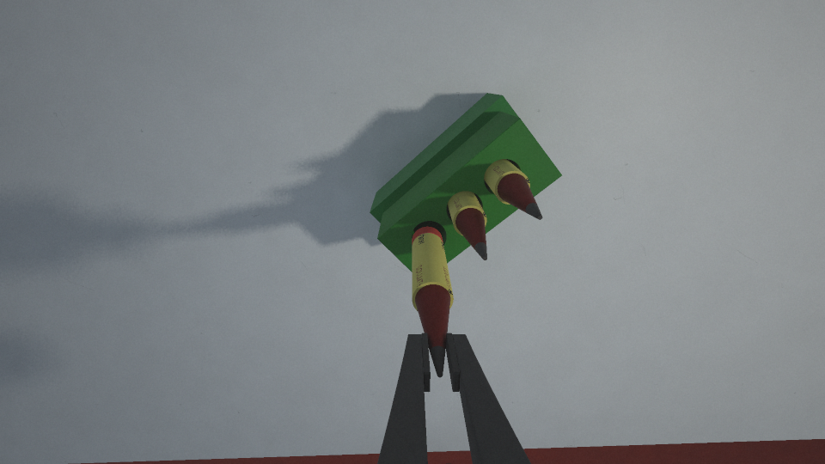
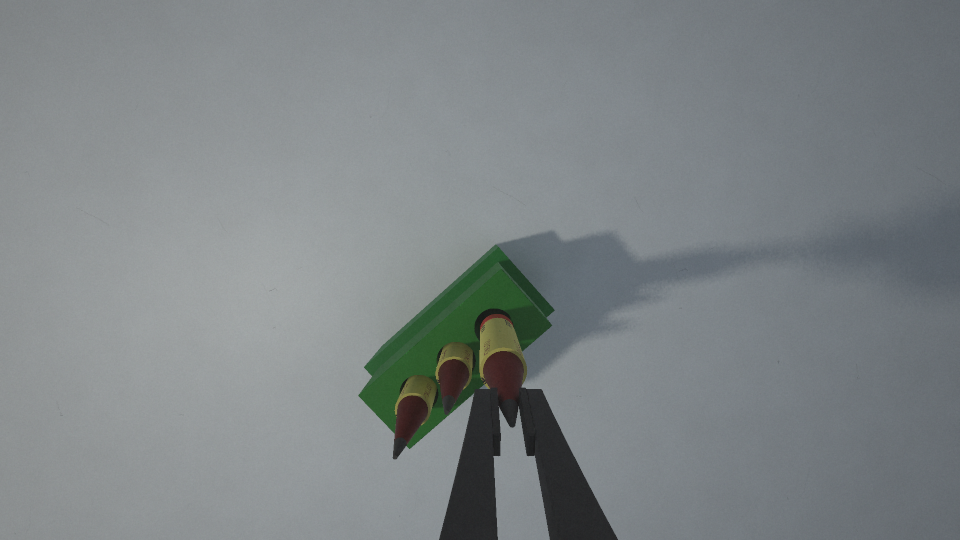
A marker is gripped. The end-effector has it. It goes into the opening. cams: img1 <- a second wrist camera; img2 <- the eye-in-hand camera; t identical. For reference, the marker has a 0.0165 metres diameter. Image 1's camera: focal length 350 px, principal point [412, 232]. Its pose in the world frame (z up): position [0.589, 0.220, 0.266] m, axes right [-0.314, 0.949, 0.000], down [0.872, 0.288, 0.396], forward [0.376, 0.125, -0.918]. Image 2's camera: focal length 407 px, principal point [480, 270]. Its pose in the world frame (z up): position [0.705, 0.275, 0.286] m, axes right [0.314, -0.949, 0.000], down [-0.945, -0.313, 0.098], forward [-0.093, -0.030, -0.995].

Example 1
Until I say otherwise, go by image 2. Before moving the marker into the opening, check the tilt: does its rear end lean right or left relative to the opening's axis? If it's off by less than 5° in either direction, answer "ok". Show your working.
Leading end at [496, 330]
50 mm back along its center line: [502, 363]
If it were straight, that would be at [502, 363]
The difference has a component of 0.1 px left
At about 2.74 px/mm, that's 0.1 / 2.74 = 0.0 mm
Its rear end leans asin(0.0 / 50) = 0° that way
Final answer: ok
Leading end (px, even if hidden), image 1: [427, 239]
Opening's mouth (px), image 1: [429, 237]
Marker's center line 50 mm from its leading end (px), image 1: [431, 289]
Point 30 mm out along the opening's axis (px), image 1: [431, 262]
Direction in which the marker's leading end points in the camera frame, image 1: [0.00, -0.39, 0.92]
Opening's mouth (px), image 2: [494, 327]
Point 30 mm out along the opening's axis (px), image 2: [496, 344]
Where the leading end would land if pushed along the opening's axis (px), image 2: [496, 328]
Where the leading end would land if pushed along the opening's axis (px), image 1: [426, 236]
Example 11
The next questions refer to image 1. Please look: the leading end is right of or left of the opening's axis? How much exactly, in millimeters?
Left, 1.2 mm
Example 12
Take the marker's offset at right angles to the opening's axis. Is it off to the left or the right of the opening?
left
